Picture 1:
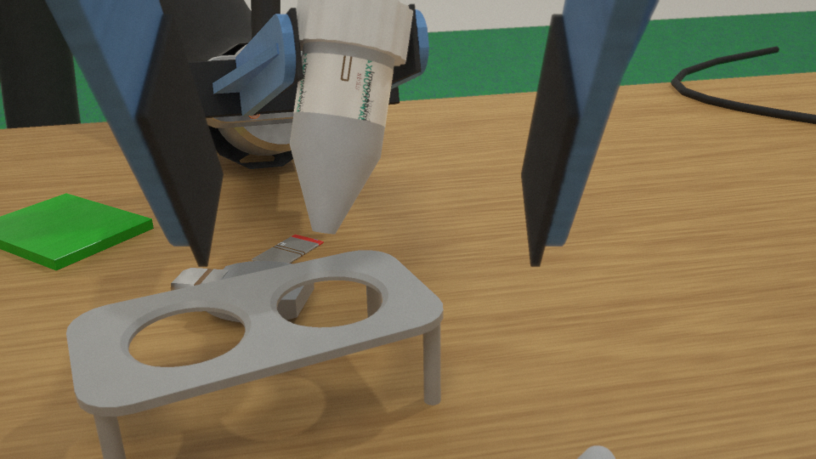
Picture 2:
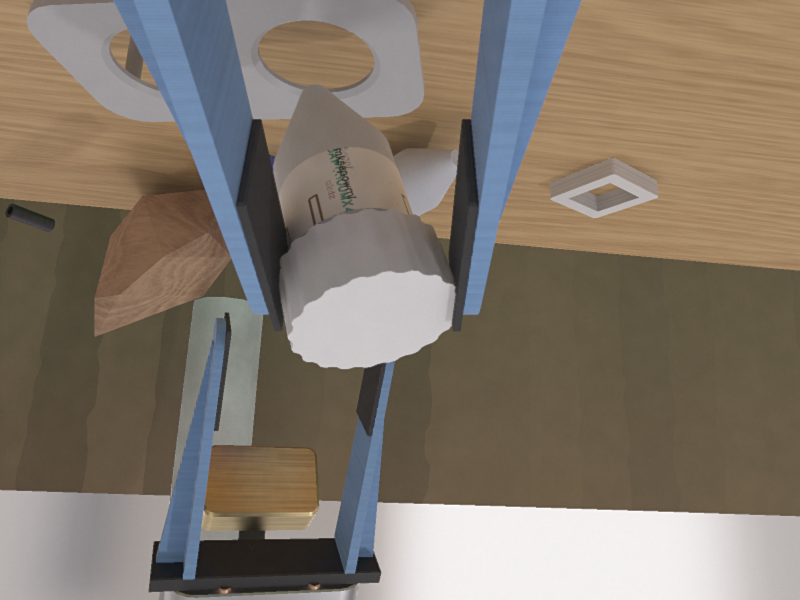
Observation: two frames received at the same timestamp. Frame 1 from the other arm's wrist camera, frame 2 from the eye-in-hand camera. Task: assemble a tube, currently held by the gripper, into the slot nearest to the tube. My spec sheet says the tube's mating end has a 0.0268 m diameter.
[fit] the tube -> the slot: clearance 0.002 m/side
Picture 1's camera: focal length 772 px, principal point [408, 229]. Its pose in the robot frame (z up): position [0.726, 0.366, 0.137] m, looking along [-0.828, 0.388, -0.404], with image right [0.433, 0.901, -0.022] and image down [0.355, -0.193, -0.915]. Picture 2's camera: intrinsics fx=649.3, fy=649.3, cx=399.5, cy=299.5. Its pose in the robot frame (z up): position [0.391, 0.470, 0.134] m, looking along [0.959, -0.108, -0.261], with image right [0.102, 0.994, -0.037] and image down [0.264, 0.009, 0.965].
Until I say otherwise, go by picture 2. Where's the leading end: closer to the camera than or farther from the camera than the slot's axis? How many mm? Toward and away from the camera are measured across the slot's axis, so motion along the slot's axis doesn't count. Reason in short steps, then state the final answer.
Picture 2: leading end at [314, 95], slot at [316, 63]
Picture 1: leading end at [323, 232], slot at [329, 296]
Let g be the gap along the axis, d the offset away from picture 2's camera, and s the offset to the right in picture 2
s ≈ 0.2 mm
In picture 2 it looks 7.3 mm out along the axis: 0.82 g + 0.57 d = 7.3
In picture 1 it looks 18.9 mm out along the axis: 0.88 g - 0.48 d + 0.02 s = 18.9
Solving: g = 15.9 mm, d = -10.1 mm
So: 10.1 mm closer
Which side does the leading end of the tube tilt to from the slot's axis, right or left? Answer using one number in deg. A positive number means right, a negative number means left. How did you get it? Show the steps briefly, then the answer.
Leading end at [314, 95]
50 mm back along its center line: [357, 255]
If it were straight, that would be at [298, 292]
The difference has a component of 53.0 px right
At about 4.71 px/mm, that's 53.0 / 4.71 = 11.3 mm
Its back end leans asin(11.3 / 50) = 13° that way, so its leading end points left
So: -13
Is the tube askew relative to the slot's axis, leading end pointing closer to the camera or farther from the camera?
farther
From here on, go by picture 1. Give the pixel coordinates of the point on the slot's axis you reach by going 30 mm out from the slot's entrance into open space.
[322, 200]
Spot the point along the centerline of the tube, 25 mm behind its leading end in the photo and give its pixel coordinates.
[335, 147]
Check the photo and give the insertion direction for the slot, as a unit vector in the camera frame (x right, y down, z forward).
[0.02, 0.91, 0.40]
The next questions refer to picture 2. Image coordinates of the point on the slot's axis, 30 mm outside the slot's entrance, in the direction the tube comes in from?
[307, 166]
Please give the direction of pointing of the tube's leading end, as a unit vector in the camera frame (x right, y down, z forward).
[-0.25, -0.81, 0.53]
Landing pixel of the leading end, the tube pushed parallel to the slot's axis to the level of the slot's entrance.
[318, 39]
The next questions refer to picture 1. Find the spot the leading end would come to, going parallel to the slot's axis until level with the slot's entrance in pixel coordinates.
[327, 280]
